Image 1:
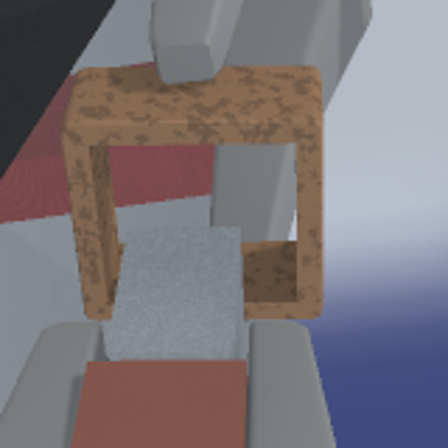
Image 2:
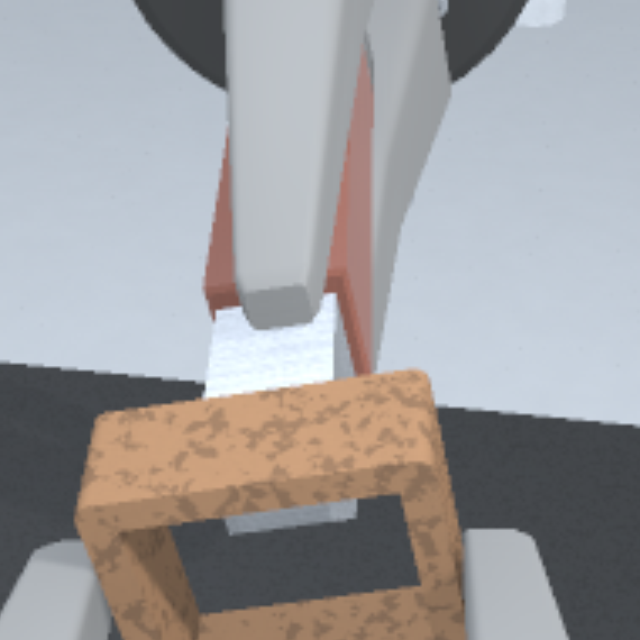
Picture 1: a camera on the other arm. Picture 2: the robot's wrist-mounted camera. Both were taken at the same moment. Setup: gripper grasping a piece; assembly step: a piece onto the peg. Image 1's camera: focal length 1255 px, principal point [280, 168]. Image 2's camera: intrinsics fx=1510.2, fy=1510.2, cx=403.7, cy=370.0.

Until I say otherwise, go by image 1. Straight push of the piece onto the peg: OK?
Yes. It's lined up and straight, so guide it straight on.

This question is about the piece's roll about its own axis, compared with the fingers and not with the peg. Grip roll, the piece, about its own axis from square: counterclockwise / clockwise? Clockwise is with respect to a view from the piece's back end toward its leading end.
Counterclockwise

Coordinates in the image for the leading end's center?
[197, 227]

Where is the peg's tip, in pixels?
[188, 261]

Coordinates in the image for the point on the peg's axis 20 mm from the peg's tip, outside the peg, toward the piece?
[197, 168]

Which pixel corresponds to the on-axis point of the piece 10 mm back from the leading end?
[202, 180]

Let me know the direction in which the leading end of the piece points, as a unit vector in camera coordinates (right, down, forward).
[0.00, 0.57, -0.82]

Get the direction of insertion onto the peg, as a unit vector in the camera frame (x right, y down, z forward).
[0.00, 0.56, -0.83]

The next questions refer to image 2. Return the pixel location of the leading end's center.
[293, 512]

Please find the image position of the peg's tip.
[277, 493]

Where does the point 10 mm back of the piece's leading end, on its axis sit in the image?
[289, 588]

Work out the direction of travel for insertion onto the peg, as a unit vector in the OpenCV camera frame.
[-0.02, -0.61, 0.79]

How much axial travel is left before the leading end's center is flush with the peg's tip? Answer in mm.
4.3 mm

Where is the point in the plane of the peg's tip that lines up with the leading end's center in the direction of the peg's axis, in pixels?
[295, 482]

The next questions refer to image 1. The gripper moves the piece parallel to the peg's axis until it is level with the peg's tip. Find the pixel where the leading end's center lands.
[195, 248]
